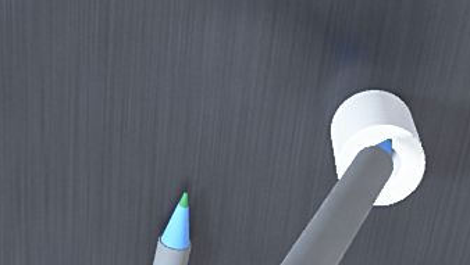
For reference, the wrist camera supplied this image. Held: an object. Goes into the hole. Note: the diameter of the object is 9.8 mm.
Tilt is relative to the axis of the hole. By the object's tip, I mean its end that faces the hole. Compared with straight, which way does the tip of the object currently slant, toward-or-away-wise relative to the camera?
Away from the camera

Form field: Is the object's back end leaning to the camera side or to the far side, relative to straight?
The back end leans 7° to the camera side.

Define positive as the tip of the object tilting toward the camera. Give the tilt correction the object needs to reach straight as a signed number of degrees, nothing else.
7

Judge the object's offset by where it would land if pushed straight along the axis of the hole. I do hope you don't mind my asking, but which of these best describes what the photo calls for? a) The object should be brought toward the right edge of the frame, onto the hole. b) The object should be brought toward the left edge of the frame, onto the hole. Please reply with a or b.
b

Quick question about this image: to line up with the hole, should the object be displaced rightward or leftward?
It should be displaced leftward.

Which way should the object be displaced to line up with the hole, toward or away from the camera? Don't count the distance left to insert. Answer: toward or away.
away

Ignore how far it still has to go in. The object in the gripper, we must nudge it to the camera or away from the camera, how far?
Away from the camera, 7 mm.

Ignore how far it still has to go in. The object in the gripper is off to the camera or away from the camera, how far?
To the camera, 7 mm.

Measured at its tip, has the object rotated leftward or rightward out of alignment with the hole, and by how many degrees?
Rightward, 19°

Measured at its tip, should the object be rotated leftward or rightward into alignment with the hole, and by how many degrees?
Leftward, 19°
